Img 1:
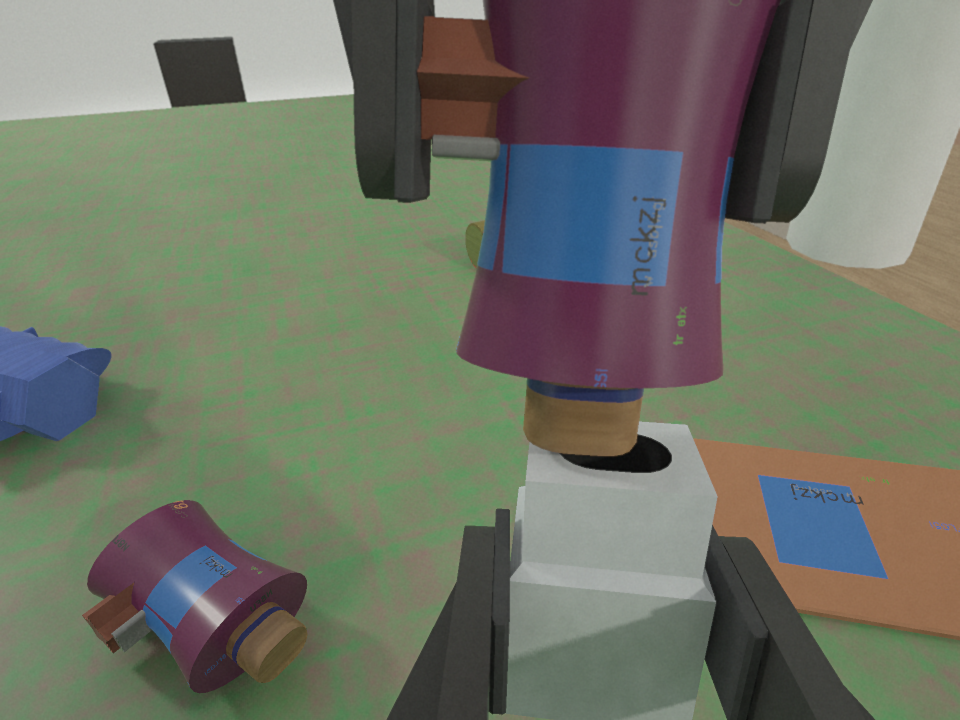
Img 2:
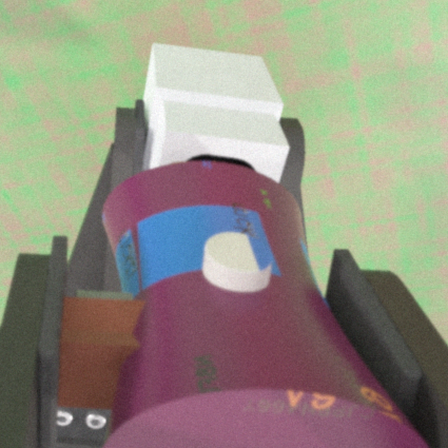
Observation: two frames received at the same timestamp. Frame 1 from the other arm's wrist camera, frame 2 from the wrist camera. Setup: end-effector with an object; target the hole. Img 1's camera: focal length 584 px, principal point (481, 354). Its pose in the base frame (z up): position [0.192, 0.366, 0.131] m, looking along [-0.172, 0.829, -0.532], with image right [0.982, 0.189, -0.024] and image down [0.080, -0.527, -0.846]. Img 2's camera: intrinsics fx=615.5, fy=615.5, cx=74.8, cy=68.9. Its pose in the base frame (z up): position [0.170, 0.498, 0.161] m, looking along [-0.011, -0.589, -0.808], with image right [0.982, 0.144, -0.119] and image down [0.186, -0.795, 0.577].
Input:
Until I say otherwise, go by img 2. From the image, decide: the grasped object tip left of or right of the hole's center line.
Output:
Left
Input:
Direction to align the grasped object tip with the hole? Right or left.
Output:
Right
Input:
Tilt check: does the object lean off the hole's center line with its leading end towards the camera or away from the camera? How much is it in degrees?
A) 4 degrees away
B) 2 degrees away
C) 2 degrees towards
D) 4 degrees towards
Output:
A
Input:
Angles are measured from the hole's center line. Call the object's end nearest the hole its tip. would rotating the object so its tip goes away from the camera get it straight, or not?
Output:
no
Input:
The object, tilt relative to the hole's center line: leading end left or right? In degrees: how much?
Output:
Left, 3 degrees
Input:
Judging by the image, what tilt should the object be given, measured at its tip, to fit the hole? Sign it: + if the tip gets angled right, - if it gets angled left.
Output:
3°
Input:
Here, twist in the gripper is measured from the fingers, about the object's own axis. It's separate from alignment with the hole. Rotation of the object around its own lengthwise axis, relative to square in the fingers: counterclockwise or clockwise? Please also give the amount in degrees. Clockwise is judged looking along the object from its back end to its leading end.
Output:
0 degrees
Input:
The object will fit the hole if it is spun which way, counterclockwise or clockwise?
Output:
clockwise
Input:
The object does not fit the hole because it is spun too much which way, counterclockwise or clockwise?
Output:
counterclockwise
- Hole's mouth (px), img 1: (613, 450)
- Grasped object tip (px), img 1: (578, 438)
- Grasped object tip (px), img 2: (192, 184)
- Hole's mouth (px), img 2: (217, 179)
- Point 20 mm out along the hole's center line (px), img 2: (234, 258)
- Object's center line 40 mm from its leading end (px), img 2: (239, 368)
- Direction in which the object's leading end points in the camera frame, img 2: [0.05, -0.34, 0.94]
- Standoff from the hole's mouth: 2 mm
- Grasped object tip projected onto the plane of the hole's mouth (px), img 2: (191, 179)
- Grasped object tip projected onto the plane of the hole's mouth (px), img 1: (577, 450)
